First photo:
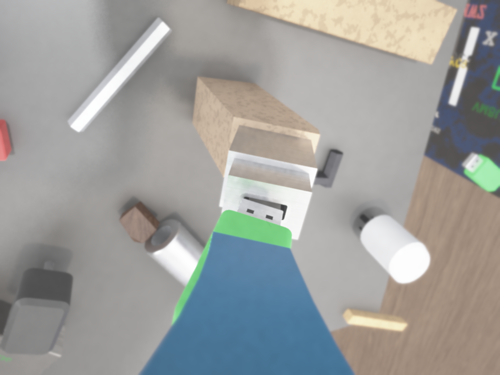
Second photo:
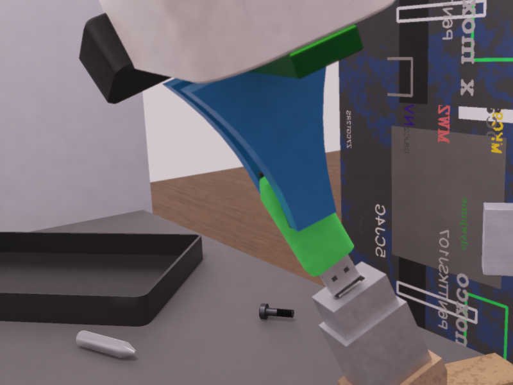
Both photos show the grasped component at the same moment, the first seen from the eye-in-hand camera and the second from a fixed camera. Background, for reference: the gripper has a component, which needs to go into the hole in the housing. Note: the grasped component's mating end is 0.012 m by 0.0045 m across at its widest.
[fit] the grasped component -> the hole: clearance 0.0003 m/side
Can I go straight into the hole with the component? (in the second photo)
Not yet. Tilt the component's rear end 4.5° to the right and 2.1° further from the camera, pivoting on its tip. Twist it 3.8° anticlockwise, as seen from its rear end. Move the component 1 mm to the right. Then slide it straight in.
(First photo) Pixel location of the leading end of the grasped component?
[260, 210]
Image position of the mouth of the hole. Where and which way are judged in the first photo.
[264, 208]
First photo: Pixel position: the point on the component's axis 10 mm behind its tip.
[255, 229]
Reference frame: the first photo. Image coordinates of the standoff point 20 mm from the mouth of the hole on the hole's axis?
[259, 250]
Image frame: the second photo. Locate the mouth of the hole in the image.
[348, 285]
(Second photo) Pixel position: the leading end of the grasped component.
[344, 283]
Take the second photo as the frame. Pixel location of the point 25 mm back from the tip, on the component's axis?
[312, 230]
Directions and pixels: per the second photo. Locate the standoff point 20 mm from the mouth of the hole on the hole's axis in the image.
[326, 240]
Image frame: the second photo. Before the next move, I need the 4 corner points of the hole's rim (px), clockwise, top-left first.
[330, 293], [358, 273], [365, 278], [337, 298]
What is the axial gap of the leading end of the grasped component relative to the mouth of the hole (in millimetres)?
2 mm
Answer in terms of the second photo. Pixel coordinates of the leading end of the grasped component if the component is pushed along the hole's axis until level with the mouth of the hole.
[346, 287]
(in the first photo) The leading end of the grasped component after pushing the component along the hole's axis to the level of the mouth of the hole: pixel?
[261, 208]
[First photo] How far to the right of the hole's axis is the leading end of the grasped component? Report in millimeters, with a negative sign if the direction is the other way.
-1
